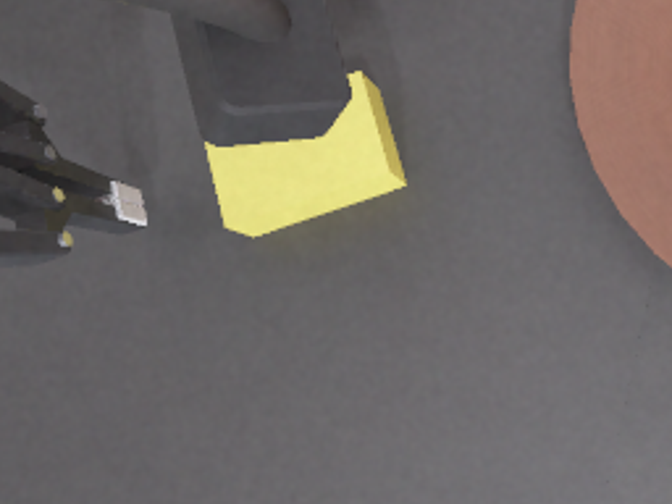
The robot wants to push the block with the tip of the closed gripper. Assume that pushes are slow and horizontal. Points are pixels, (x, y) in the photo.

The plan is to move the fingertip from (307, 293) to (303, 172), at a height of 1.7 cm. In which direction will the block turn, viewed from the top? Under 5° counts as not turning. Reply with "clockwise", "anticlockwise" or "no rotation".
no rotation
